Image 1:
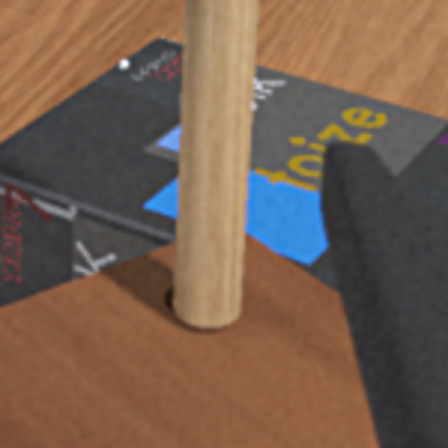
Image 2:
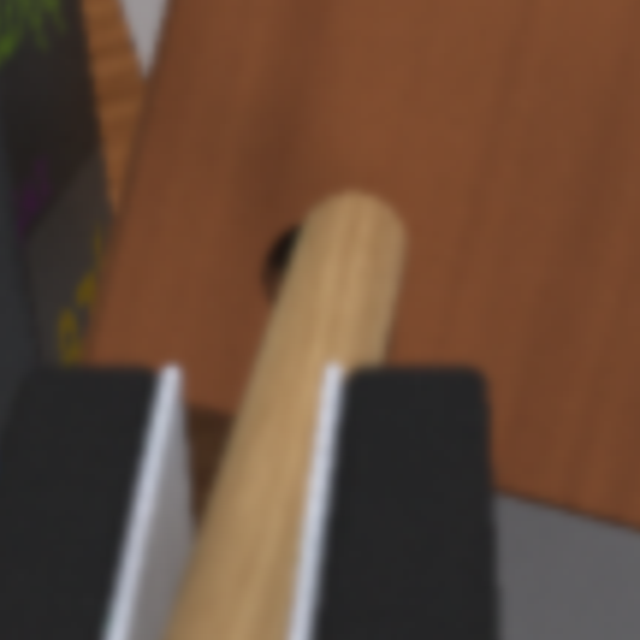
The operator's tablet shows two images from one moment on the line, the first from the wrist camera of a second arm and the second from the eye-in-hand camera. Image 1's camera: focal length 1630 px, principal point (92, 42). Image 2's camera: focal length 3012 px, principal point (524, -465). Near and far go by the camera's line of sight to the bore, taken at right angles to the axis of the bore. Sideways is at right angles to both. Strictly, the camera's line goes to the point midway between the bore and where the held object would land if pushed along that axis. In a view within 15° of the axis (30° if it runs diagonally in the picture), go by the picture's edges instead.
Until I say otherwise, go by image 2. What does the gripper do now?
Swing the held dowel's back end 2° left, pivoting on its tip. Move the held dowel 0.12 cm left and 0.35 cm away from the camera. Then guide it straight in.
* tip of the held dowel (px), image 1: (206, 316)
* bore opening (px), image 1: (199, 299)
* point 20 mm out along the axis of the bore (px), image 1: (210, 140)
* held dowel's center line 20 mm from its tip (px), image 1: (214, 158)
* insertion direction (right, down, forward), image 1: [-0.03, 0.91, 0.42]
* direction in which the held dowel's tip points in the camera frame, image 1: [-0.01, 0.89, 0.46]
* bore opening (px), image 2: (319, 278)
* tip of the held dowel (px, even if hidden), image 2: (354, 240)
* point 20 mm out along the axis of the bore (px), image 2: (272, 386)
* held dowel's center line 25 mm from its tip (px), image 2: (317, 371)
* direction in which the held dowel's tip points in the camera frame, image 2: [0.03, -0.08, 1.00]
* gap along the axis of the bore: 0.03 cm
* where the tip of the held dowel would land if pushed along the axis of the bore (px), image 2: (354, 239)
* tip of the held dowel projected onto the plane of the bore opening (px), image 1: (206, 318)
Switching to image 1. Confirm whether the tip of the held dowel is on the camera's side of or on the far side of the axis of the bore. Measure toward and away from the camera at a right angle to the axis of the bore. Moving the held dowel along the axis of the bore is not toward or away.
camera's side
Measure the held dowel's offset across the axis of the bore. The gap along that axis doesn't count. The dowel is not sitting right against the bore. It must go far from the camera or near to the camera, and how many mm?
Far from the camera, by 3.6 mm.
